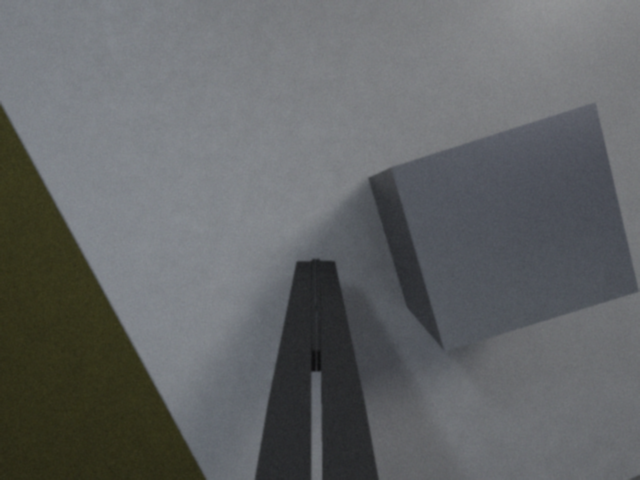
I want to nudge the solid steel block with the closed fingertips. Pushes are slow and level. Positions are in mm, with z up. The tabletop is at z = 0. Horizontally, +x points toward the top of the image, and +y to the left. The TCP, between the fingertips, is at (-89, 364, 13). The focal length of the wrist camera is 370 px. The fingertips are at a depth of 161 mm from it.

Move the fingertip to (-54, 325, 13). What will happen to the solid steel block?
It slides, and turns clockwise by about 15° (seen from above).
